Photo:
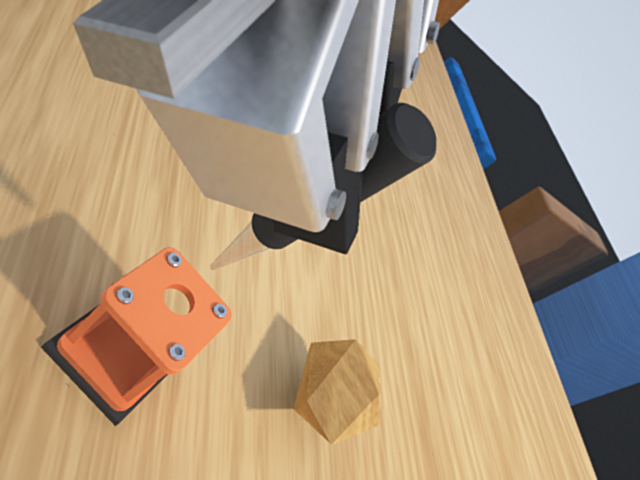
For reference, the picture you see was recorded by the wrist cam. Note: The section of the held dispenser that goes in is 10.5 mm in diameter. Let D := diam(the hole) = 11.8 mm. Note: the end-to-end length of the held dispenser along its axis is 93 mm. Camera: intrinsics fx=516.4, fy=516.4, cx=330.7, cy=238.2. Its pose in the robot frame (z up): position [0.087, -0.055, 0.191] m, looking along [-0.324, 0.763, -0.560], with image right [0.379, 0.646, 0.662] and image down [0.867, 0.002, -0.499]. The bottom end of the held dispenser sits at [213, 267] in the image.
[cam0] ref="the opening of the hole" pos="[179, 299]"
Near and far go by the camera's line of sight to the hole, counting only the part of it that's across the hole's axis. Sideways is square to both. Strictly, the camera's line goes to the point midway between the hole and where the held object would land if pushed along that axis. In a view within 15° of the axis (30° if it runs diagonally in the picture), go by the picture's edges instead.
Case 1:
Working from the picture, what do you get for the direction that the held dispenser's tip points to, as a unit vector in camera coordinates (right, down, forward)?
[-0.58, 0.32, 0.75]
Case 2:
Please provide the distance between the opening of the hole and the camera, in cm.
18.8 cm
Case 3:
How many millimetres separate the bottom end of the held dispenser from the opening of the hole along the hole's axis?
23.0 mm
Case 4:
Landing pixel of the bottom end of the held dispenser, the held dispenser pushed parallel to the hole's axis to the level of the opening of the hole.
[177, 298]
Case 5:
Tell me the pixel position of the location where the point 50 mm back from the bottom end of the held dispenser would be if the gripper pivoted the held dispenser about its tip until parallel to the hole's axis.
[312, 179]
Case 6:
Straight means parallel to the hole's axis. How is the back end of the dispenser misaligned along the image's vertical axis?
Tilted down
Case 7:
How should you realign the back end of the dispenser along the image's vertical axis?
Tilt it up
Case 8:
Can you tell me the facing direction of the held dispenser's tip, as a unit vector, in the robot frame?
[-0.19, 0.20, -0.96]
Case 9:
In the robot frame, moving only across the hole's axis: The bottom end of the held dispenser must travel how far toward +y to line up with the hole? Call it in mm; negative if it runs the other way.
0.6
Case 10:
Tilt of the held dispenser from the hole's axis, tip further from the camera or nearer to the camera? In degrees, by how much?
Further, 15°
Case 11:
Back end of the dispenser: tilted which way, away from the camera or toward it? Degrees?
Toward the camera, 15°
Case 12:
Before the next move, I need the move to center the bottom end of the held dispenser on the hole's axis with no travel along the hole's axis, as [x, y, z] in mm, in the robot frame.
[0.5, 0.6, 0.0]
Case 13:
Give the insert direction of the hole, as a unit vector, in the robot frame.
[0.00, 0.00, -1.00]
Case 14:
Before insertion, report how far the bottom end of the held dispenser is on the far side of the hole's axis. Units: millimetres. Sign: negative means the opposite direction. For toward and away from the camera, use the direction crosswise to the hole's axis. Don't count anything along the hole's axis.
-0.3
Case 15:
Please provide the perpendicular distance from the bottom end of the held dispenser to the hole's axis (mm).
0.8 mm
